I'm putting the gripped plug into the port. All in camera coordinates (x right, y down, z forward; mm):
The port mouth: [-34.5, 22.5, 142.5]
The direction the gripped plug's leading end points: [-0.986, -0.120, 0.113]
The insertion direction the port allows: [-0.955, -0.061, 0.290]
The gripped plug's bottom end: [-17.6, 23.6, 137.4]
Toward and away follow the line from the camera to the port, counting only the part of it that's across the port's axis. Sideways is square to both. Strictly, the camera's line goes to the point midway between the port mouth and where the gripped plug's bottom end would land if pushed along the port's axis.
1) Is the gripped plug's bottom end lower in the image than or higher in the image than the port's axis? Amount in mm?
0 mm
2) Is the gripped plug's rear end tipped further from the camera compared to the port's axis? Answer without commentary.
yes
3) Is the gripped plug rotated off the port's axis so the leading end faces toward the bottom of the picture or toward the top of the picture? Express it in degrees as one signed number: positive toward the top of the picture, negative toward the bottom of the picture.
1
